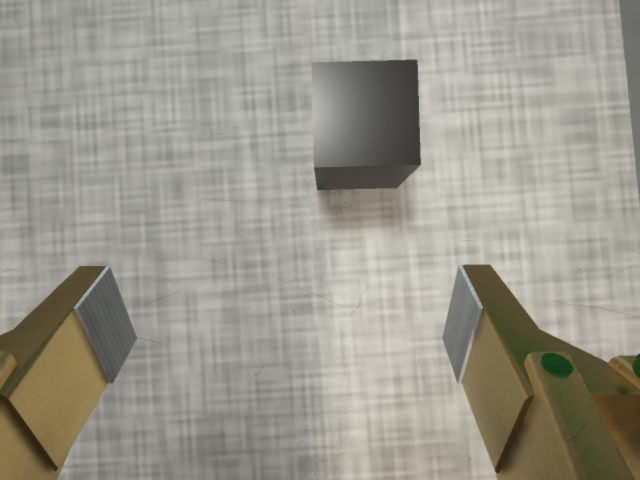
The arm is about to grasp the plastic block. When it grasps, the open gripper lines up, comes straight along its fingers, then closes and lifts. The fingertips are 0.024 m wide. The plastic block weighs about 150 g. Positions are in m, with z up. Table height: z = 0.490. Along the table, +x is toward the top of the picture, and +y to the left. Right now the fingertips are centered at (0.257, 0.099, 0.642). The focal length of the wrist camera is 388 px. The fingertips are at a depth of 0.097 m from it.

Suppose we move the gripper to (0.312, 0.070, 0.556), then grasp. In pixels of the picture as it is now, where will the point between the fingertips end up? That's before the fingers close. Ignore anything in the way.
(366, 166)

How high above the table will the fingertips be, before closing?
0.066 m

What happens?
The fingers miss it, and close on air.

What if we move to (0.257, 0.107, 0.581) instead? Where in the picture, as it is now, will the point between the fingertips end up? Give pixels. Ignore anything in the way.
(283, 285)

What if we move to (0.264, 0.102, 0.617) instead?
(286, 272)

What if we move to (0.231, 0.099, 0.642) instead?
(285, 411)

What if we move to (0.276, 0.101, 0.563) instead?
(299, 241)

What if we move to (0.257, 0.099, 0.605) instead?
(297, 290)

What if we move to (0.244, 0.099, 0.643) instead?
(285, 359)

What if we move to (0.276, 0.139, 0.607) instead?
(179, 238)
